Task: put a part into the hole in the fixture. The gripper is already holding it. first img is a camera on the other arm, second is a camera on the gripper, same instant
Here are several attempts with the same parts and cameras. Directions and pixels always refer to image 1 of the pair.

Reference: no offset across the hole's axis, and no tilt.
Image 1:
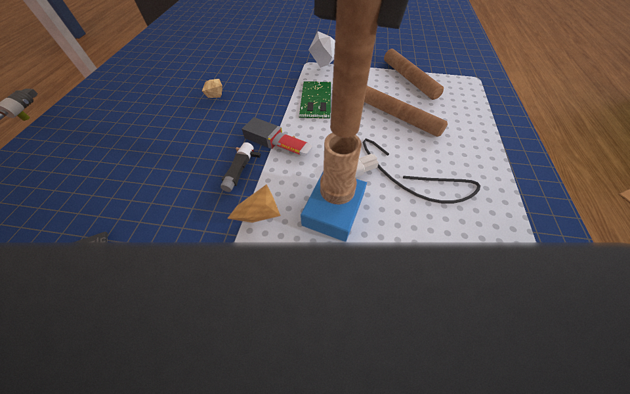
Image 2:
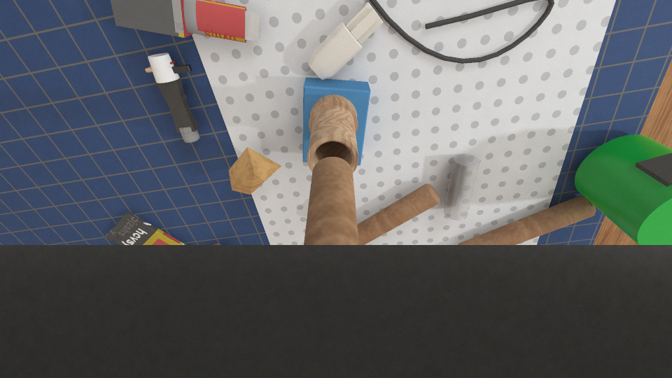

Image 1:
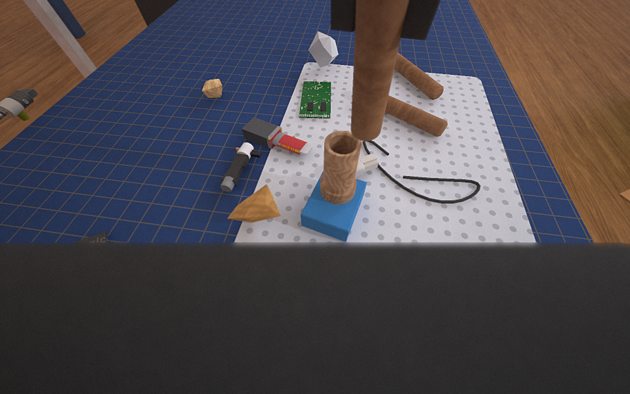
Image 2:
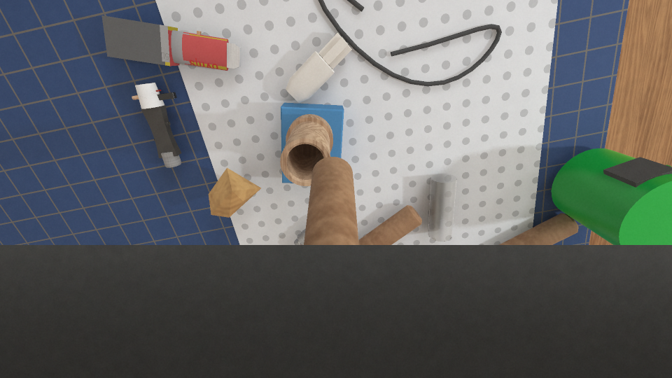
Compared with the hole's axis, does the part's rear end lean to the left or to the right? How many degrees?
Left, 3°
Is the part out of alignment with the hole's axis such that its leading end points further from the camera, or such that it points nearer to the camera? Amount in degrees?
Further, 11°
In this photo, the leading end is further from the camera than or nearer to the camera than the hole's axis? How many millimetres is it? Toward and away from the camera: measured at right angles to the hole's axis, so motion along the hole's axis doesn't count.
Nearer, 1.5 mm
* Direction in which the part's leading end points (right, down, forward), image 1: [0.10, 0.41, 0.91]

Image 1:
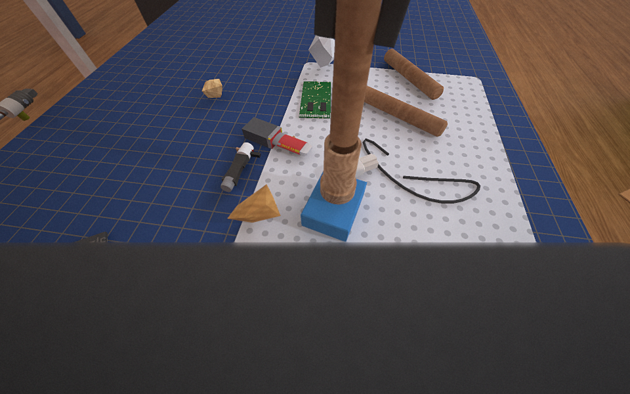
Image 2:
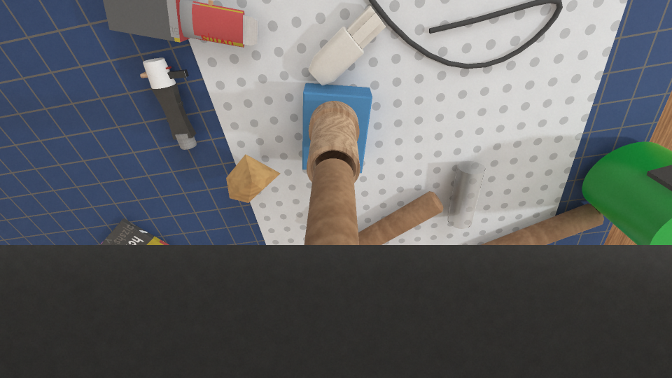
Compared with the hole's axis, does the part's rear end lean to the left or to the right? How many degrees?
0°
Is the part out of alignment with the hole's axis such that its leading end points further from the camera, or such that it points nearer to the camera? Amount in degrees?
0°
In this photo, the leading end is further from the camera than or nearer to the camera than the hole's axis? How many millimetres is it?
Nearer, 0.3 mm
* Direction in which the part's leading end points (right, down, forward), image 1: [0.01, 0.57, 0.82]

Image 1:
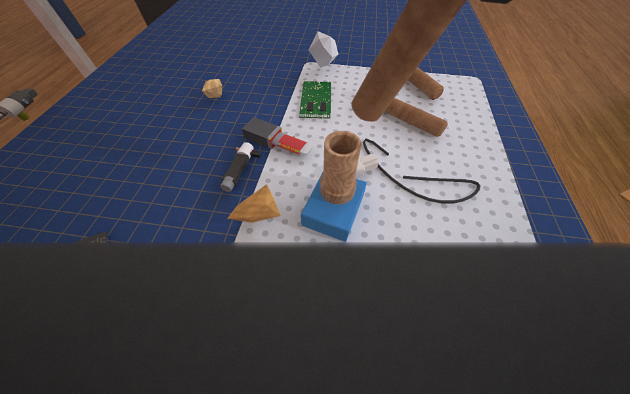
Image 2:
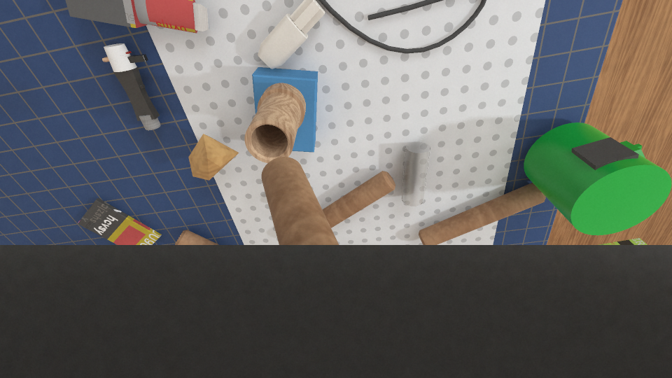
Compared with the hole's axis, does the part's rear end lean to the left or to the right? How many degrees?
Right, 19°
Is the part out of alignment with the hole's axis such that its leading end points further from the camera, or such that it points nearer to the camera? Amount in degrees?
Further, 4°
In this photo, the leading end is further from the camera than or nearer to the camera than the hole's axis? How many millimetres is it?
Nearer, 1.9 mm
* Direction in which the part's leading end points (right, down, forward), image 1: [-0.30, 0.43, 0.85]
